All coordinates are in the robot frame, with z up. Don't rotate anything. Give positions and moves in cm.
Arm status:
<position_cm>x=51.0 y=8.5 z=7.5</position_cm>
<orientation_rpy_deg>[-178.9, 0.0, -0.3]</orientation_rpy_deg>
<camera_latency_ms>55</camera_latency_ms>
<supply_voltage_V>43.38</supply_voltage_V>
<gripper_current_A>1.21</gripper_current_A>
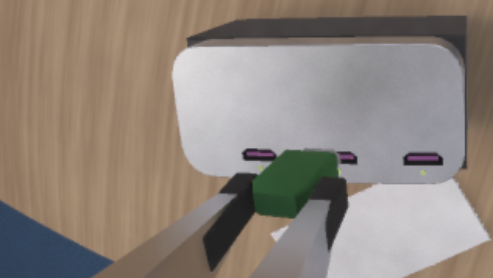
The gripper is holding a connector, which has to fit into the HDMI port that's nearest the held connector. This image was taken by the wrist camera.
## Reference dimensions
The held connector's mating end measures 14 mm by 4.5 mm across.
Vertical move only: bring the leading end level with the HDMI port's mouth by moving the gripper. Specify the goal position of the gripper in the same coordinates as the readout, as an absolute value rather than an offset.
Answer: x=51.0 y=8.5 z=5.1
